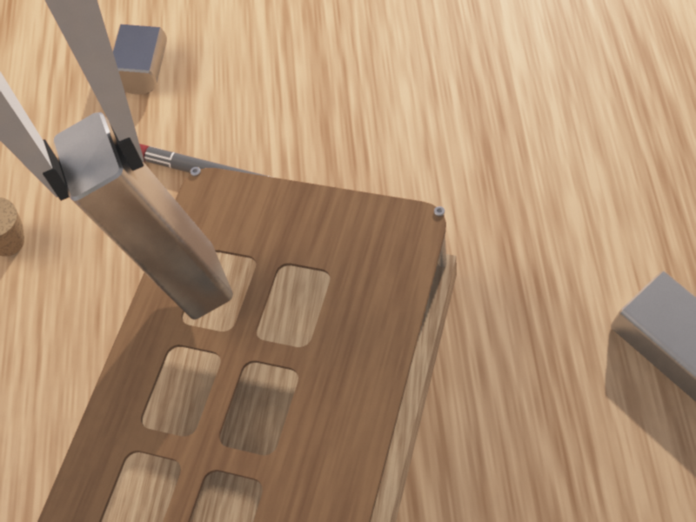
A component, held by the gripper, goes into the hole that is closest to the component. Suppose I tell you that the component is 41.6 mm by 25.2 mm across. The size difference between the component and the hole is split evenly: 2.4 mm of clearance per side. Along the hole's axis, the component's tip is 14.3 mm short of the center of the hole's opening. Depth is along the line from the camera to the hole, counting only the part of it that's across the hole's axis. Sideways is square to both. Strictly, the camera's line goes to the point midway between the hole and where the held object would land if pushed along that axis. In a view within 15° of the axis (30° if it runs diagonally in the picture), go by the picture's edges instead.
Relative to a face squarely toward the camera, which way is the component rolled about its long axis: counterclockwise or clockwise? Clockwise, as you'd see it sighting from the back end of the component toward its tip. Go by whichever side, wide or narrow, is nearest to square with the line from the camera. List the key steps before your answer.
Across its tip, its midline runs from (183, 291) to (221, 270)
Square to the camera, that would run from (185, 295) to (218, 266)
So it's rolled about 16° clockwise
So: clockwise

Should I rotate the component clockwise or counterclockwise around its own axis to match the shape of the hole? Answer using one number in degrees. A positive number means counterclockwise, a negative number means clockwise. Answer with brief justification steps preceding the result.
Across its tip, its midline runs from (183, 291) to (221, 270)
Matched to the hole, that would run from (183, 279) to (221, 282)
So it's rolled about 39° counterclockwise
So: -39

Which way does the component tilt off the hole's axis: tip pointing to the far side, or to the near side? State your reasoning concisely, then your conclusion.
Tip at (202, 280)
50 mm back along its center line: (156, 230)
If it were straight, that would be at (175, 229)
The difference has a component of 8.0 px to the far side
At about 1.71 px/mm, that's 8.0 / 1.71 = 4.7 mm
Its back end leans asin(4.7 / 50) = 5° that way, so its tip points to the near side
So: near side

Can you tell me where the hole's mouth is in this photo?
(219, 289)

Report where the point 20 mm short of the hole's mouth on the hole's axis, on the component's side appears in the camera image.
(210, 270)

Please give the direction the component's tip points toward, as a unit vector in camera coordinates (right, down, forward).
[0.31, 0.49, 0.82]

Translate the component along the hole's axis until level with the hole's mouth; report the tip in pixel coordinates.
(209, 294)
